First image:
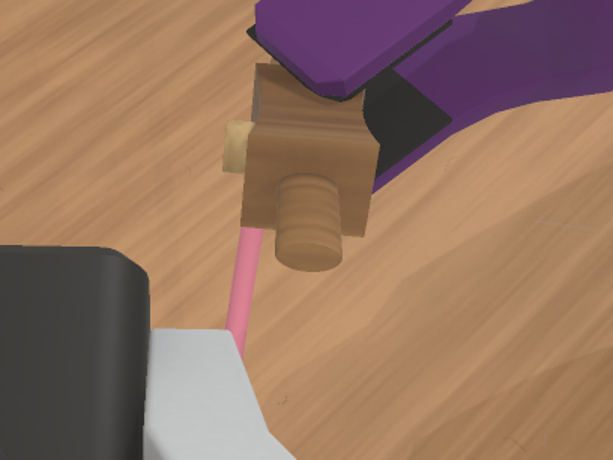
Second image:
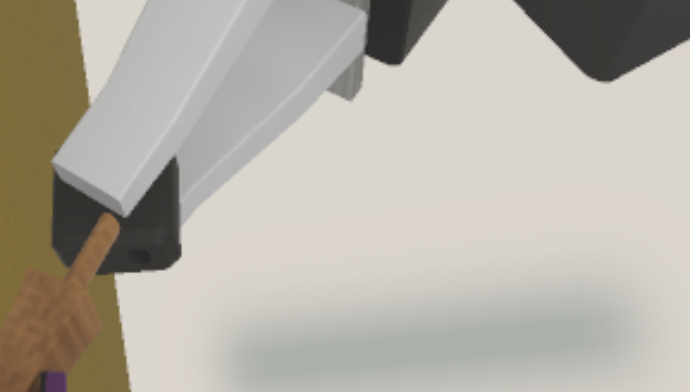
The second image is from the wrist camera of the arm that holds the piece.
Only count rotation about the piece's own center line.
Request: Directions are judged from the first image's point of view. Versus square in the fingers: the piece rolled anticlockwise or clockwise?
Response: clockwise

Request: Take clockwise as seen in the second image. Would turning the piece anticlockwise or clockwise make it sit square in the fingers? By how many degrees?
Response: 15 degrees clockwise

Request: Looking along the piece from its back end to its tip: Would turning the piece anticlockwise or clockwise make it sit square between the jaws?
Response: clockwise

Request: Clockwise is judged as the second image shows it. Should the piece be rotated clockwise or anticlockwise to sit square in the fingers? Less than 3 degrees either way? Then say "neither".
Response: clockwise
